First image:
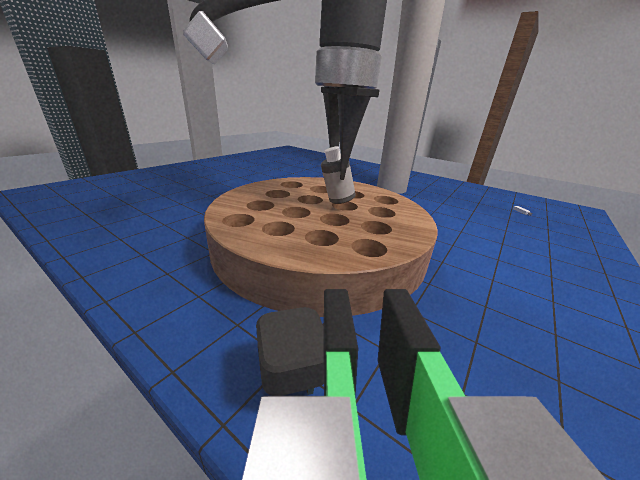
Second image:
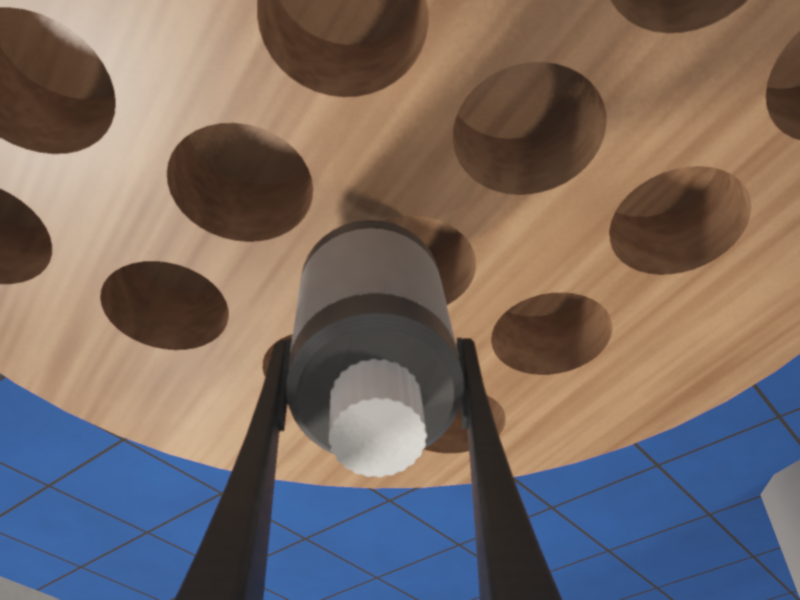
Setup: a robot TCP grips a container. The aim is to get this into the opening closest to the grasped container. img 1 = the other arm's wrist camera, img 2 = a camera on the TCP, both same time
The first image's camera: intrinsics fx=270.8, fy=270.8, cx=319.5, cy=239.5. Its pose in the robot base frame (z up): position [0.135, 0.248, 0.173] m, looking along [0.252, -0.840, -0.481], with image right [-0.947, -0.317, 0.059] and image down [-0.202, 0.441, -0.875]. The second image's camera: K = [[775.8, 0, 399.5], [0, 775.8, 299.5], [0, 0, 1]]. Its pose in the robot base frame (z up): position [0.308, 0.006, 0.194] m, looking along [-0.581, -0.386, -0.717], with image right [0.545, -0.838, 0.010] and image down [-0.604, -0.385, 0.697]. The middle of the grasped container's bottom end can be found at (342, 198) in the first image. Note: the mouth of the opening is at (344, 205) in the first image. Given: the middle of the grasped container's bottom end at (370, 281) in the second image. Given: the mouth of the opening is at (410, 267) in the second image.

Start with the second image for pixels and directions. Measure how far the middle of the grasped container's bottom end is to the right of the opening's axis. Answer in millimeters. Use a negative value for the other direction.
-10
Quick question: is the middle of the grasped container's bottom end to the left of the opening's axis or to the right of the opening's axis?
Left
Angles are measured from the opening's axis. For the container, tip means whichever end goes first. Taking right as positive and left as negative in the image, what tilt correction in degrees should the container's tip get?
3°
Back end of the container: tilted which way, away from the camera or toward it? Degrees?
Toward the camera, 17°
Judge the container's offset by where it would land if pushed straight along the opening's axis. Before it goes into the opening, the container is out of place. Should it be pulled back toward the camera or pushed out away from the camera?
Pushed out
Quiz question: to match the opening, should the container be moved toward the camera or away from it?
Away from it
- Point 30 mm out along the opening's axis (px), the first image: (347, 182)
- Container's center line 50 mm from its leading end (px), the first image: (333, 158)
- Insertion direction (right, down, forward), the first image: [-0.06, 0.87, 0.48]
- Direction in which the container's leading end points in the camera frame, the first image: [0.24, 0.84, 0.49]
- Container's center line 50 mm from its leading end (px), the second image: (376, 403)
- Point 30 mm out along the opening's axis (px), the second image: (412, 356)
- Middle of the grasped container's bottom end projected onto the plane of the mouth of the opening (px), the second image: (371, 245)
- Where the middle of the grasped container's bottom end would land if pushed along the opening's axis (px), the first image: (341, 208)
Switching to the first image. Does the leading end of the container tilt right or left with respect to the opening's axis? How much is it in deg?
Right, 17°
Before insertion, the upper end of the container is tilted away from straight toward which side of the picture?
Left
